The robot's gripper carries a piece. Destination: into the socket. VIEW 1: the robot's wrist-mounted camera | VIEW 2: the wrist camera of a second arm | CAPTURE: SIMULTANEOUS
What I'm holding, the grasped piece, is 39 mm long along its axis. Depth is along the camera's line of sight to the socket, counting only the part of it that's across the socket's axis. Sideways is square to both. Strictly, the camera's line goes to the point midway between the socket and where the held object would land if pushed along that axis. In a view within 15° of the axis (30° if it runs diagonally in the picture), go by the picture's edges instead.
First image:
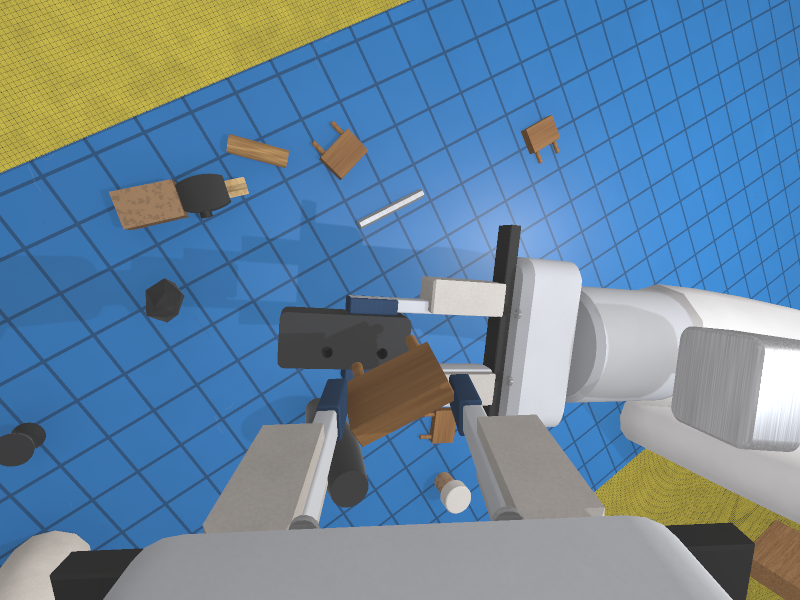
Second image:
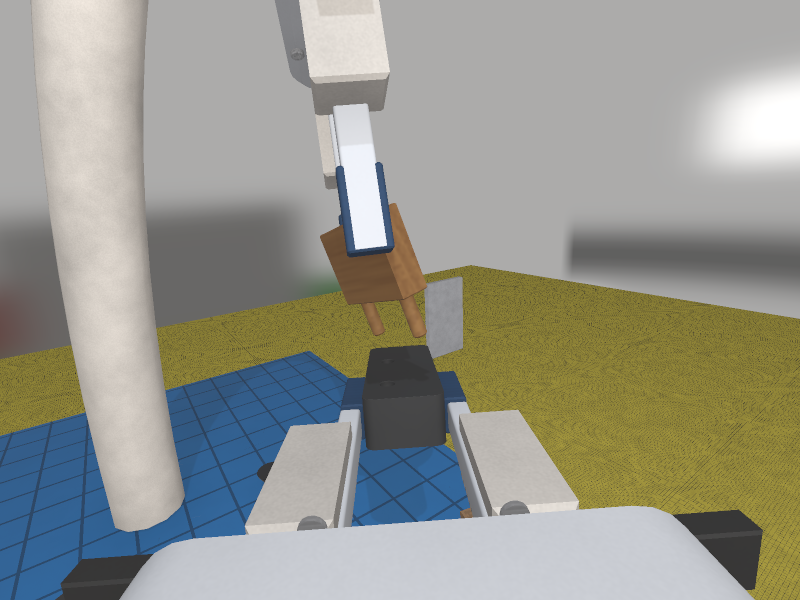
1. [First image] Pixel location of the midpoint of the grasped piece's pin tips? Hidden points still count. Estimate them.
(383, 352)

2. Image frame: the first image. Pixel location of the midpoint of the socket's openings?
(354, 353)

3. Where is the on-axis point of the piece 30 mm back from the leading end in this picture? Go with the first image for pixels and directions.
(399, 397)

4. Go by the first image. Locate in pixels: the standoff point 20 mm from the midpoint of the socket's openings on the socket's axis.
(360, 366)

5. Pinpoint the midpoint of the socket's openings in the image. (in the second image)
(387, 371)

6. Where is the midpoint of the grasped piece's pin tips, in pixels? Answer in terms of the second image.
(398, 334)

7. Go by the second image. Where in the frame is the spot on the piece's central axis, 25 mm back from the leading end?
(370, 263)

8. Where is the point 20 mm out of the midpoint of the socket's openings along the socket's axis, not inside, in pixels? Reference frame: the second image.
(383, 316)

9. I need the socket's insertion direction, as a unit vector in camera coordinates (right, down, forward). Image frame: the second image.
[0.06, 0.99, 0.15]

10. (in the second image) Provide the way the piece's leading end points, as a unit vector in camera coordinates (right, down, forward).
[0.36, 0.92, 0.17]

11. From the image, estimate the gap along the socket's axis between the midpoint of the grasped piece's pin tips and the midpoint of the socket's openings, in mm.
15.3 mm

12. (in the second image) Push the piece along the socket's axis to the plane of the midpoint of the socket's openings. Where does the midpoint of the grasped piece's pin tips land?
(401, 379)

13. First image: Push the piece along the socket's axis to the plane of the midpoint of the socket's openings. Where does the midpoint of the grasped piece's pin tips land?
(376, 343)

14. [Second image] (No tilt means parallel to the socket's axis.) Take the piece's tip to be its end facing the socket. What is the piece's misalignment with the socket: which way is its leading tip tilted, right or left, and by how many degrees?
Right, 17 degrees

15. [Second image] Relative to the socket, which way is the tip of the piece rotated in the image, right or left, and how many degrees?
Right, 17 degrees

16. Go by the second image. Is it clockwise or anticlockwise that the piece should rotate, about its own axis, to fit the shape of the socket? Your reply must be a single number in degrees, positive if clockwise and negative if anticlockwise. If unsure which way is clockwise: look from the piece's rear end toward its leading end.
+33

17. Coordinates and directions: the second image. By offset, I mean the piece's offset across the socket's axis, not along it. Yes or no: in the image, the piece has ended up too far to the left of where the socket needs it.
No

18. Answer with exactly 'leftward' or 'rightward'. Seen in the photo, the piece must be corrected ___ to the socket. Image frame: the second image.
leftward

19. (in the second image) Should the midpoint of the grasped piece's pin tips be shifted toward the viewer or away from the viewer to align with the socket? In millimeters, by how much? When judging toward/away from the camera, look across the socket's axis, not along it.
away, 9.8 mm

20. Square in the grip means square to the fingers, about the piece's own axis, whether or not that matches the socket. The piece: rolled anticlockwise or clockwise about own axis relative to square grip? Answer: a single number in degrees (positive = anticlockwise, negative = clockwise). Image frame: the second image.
+23

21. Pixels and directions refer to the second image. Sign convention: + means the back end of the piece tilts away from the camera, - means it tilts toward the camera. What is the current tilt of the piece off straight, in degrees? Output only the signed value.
-2

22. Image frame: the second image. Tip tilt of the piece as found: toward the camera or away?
As found, the tip is tilted 2° away from the camera.
